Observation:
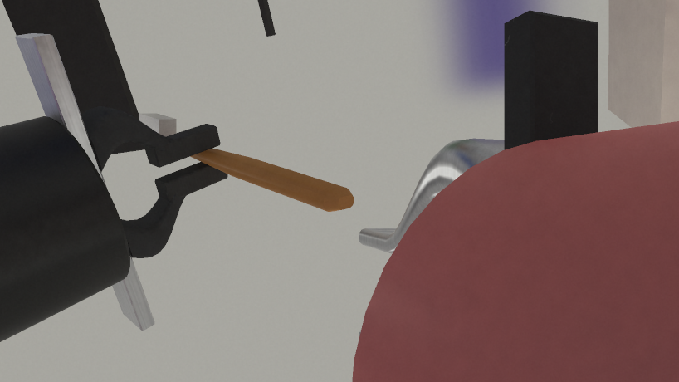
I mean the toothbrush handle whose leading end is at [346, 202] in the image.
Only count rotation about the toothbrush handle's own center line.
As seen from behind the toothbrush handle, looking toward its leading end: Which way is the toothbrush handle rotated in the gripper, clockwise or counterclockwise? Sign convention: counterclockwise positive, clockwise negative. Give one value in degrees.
14.8
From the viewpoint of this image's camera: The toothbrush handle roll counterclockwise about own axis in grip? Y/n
No
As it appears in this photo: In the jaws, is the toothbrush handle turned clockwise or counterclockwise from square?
Clockwise
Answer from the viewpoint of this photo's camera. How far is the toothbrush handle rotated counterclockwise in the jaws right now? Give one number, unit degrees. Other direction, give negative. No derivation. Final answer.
-14.8
